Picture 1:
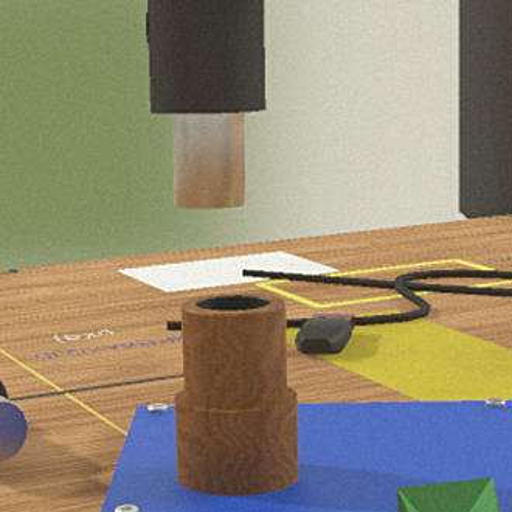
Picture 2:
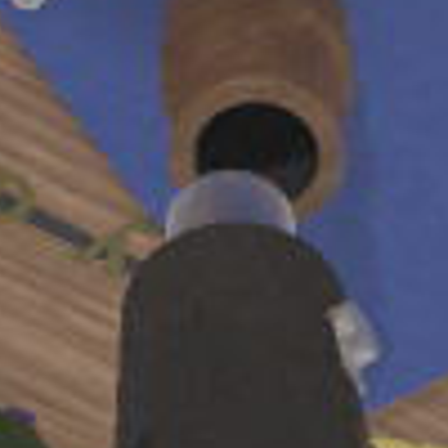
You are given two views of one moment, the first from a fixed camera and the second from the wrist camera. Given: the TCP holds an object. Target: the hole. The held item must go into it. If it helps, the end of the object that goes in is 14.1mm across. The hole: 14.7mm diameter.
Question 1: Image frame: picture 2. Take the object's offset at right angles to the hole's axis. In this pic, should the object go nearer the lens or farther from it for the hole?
Farther
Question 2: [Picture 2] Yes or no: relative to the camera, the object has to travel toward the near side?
No
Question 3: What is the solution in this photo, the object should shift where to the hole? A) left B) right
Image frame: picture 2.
B
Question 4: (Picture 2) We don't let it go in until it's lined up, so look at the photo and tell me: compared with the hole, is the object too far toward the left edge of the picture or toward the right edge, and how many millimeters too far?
Toward the left edge, 2.8 mm
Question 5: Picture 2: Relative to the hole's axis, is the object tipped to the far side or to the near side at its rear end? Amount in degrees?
Near side, 1.0°
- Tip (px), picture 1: x=210, y=205
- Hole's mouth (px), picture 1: x=233, y=302
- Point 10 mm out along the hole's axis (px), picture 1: x=231, y=253
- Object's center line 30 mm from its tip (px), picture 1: x=206, y=50
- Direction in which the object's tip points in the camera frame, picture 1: [0.02, 0.98, 0.22]
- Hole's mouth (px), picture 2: x=255, y=158
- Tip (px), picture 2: x=230, y=224
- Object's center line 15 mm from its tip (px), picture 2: x=233, y=300
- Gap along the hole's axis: 19.9 mm
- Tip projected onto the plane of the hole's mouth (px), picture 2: x=232, y=136
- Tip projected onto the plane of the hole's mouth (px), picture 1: x=213, y=304
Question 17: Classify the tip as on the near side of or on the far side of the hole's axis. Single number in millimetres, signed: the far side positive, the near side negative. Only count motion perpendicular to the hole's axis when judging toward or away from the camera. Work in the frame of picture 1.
-0.5
